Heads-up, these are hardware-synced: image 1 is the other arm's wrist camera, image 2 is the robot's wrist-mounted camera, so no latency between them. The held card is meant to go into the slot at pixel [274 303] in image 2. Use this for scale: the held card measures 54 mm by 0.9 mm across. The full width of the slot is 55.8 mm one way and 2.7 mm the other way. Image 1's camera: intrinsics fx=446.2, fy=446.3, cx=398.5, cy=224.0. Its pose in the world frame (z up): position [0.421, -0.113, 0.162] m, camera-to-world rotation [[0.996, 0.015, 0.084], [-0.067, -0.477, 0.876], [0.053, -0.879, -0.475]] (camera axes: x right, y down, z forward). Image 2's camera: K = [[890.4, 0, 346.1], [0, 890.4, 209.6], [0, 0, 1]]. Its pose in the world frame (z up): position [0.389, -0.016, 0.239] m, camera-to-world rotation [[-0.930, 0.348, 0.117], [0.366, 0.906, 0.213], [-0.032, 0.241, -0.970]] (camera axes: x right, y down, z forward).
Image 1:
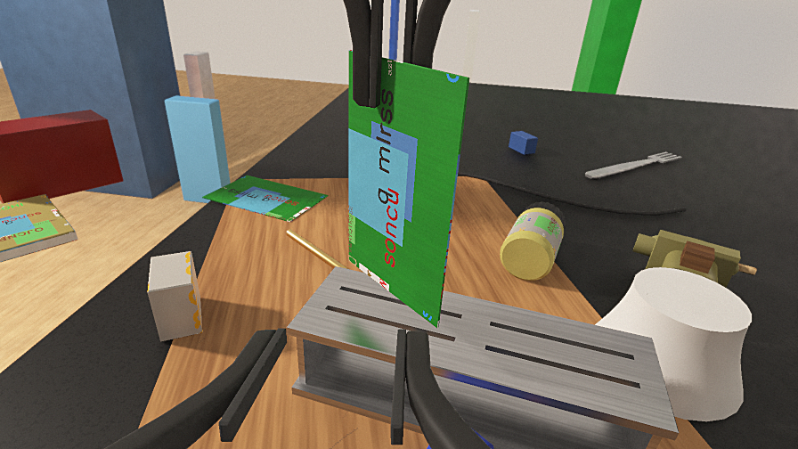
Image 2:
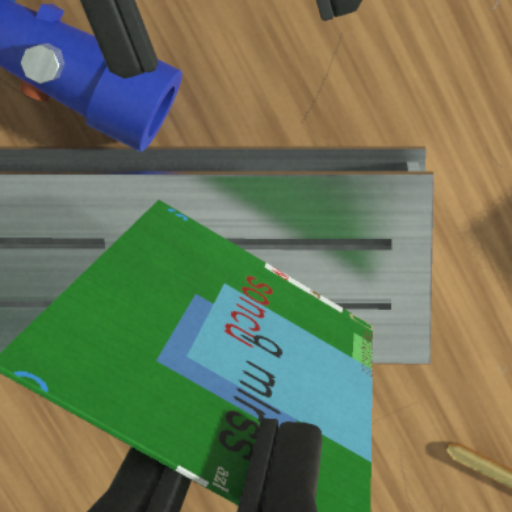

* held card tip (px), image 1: [389, 291]
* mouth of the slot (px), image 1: [398, 301]
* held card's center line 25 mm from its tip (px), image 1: [392, 236]
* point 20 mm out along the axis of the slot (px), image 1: [401, 263]
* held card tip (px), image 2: [266, 264]
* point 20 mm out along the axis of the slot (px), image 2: [264, 335]
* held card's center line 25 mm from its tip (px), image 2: [250, 304]
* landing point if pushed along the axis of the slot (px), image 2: [274, 244]
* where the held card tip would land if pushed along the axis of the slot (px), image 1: [387, 322]
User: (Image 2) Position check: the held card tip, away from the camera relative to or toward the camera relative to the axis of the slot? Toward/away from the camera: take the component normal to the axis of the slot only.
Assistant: toward
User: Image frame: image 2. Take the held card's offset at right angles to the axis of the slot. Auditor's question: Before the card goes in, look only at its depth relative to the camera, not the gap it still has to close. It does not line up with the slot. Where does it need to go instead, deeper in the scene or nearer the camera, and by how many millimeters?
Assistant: Deeper in the scene, 14.0 mm
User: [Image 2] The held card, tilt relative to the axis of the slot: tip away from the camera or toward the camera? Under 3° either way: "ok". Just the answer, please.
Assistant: ok
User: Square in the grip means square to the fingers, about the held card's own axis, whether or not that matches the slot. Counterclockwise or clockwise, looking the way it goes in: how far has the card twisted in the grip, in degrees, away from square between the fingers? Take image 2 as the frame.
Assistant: clockwise, 32 degrees
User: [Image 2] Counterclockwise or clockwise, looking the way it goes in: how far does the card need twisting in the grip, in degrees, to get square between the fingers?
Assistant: counterclockwise, 32 degrees
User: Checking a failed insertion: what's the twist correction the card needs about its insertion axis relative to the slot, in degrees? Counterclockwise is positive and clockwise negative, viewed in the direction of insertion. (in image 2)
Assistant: 32°
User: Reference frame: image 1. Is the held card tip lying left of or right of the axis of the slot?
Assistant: left
